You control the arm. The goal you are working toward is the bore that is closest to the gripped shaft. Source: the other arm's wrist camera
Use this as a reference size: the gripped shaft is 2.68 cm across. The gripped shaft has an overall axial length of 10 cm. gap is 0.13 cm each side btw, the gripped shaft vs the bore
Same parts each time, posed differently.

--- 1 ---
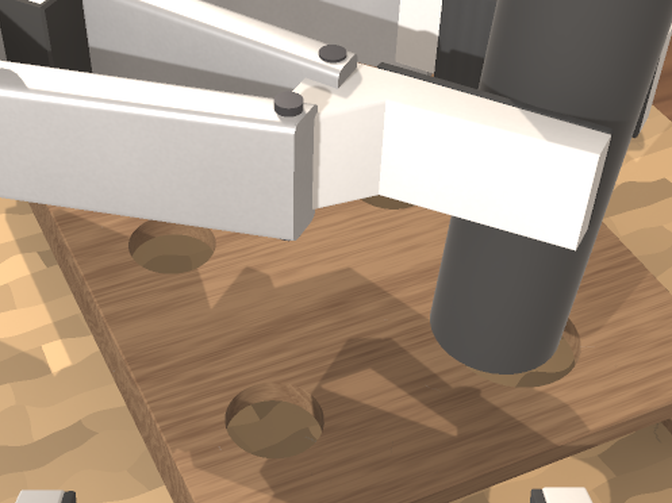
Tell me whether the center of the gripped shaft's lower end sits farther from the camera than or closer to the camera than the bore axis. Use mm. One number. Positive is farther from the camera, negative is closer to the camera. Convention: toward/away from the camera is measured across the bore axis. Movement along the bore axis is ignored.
-14
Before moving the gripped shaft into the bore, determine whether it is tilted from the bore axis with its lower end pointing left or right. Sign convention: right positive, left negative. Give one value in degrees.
-1.8
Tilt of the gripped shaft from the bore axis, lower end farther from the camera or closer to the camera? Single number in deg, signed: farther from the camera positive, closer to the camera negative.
0.9
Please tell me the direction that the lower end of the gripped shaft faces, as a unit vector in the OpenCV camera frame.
[-0.06, 0.63, 0.78]
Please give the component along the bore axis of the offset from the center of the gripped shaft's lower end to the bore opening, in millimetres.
16

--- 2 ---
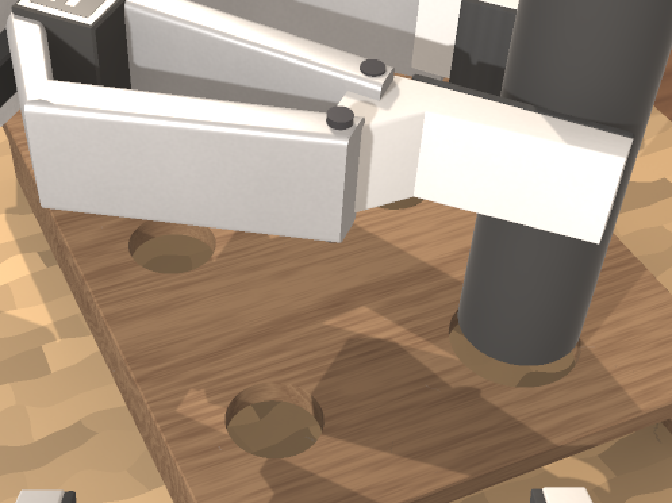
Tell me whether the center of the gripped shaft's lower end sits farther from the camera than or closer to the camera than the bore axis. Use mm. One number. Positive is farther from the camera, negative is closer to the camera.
0
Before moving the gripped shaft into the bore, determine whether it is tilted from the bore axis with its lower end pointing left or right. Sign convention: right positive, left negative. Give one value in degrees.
0.0
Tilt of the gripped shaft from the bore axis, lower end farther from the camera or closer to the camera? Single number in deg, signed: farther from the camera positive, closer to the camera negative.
0.0
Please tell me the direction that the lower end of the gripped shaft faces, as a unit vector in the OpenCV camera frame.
[-0.03, 0.65, 0.76]
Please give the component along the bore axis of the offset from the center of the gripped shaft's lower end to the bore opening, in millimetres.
5

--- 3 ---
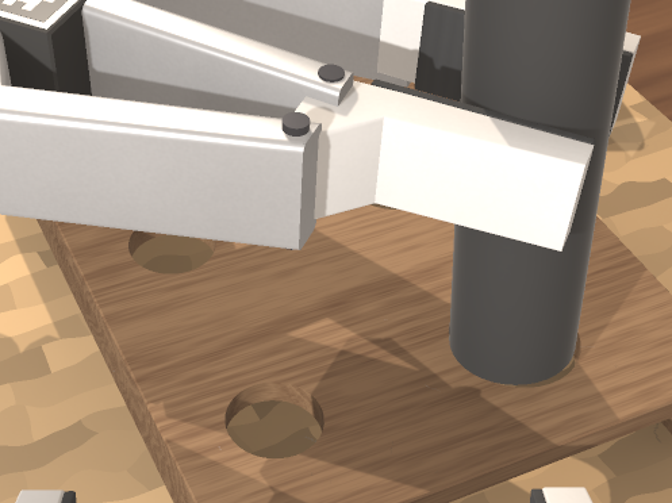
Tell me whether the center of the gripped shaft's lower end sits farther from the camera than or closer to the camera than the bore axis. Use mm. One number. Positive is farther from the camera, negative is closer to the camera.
-6
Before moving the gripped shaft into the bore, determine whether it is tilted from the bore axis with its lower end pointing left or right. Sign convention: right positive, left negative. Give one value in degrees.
6.0
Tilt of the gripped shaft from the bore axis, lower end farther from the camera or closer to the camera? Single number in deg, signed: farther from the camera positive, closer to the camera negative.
-1.3
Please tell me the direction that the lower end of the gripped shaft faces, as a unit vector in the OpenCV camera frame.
[0.06, 0.68, 0.73]
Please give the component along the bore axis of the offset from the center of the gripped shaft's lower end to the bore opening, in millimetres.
5

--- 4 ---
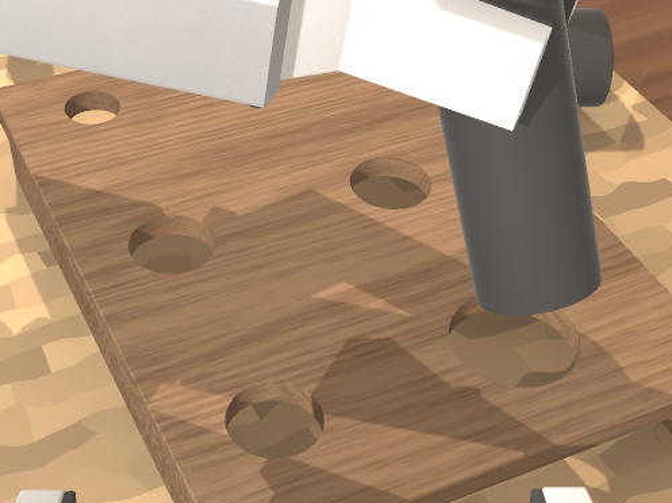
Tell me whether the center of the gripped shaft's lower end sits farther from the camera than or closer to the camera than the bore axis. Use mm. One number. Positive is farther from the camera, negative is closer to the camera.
3
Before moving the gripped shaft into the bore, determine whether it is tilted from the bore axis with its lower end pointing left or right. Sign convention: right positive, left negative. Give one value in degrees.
22.0
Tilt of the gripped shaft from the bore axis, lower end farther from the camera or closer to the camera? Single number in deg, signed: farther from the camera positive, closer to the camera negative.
-16.0
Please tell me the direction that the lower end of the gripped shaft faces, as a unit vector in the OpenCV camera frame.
[0.25, 0.85, 0.46]
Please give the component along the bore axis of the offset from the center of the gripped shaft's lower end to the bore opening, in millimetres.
14

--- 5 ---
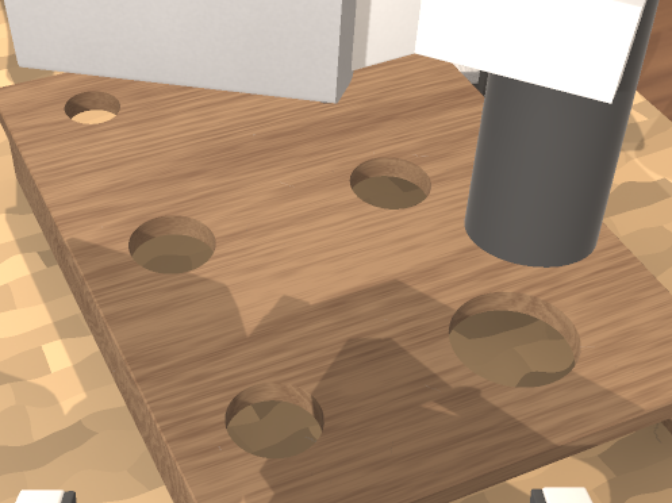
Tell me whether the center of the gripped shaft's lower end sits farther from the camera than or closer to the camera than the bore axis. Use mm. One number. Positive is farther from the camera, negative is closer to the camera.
0
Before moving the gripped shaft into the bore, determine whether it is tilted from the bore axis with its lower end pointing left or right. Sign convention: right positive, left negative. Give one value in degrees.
1.8
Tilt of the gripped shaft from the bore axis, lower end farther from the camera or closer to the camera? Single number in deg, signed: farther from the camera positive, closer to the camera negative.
-8.2
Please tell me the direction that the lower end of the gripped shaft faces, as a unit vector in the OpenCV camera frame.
[-0.05, 0.75, 0.66]
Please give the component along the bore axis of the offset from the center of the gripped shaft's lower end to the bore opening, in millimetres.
31

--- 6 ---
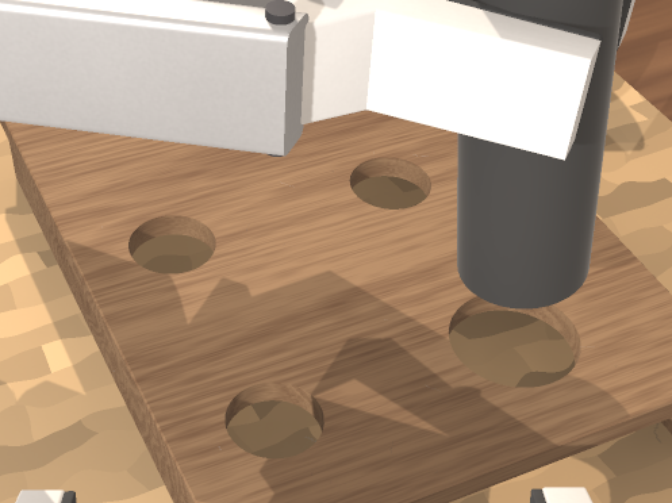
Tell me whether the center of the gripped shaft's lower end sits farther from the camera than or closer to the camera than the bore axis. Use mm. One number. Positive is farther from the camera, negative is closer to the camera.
-2
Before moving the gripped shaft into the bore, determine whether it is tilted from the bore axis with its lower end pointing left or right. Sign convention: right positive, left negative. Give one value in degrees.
7.3
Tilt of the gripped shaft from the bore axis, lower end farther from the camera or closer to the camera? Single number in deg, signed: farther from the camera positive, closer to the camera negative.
2.4
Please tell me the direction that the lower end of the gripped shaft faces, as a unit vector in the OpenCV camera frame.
[0.10, 0.64, 0.76]
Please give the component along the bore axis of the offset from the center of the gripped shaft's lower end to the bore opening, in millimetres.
23

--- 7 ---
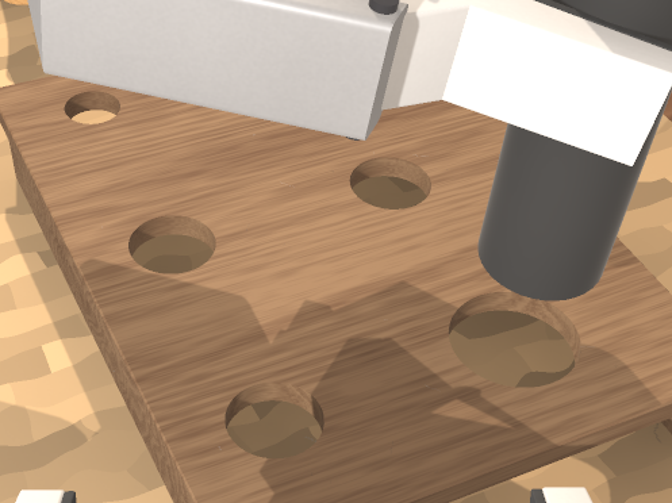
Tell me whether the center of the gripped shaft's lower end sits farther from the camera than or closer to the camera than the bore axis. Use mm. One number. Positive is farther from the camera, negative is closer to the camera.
6
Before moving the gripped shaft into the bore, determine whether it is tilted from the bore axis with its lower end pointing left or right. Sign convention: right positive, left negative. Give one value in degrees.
-2.0
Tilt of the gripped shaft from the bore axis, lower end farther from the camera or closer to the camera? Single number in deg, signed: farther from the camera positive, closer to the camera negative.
1.7
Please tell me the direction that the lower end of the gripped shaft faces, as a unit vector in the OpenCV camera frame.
[-0.06, 0.61, 0.79]
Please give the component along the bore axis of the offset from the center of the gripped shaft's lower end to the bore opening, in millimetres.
20

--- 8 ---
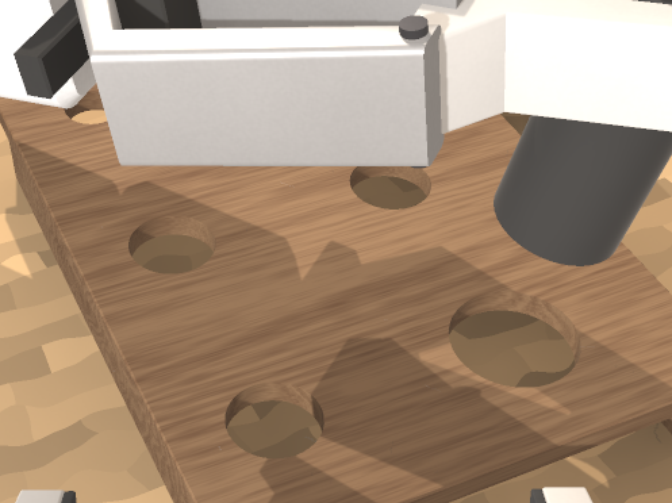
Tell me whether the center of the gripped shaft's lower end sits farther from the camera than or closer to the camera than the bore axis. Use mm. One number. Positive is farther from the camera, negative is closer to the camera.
4
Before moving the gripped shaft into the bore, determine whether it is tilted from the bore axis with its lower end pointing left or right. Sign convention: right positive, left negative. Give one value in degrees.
-10.1
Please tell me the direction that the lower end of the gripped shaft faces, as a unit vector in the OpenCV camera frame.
[-0.21, 0.61, 0.77]
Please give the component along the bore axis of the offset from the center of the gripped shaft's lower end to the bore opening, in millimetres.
32
